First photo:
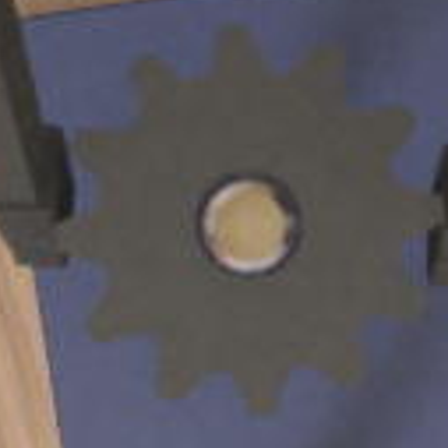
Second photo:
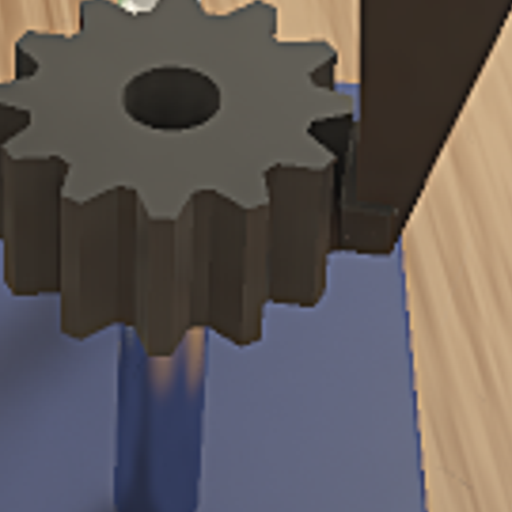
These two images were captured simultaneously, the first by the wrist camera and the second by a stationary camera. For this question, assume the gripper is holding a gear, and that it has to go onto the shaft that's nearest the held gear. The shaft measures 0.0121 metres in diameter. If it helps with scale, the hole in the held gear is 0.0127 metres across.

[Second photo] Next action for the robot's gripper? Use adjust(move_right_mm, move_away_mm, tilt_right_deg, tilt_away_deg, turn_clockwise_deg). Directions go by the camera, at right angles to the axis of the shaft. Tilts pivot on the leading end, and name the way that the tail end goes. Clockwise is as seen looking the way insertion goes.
adjust(0.0, 0.0, 1, 0, 0)
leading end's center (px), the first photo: (249, 225)
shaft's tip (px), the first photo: (249, 226)
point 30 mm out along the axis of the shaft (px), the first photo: (246, 224)
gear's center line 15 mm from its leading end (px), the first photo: (249, 224)
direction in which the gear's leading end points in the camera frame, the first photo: [-0.01, -0.12, 0.99]
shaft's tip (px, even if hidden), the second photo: (167, 249)
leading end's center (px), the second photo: (167, 236)
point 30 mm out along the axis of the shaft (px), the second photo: (174, 71)
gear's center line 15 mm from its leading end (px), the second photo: (170, 148)
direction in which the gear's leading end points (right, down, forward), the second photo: [0.05, 0.67, 0.74]
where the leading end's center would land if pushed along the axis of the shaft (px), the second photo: (167, 249)
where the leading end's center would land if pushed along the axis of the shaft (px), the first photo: (249, 226)
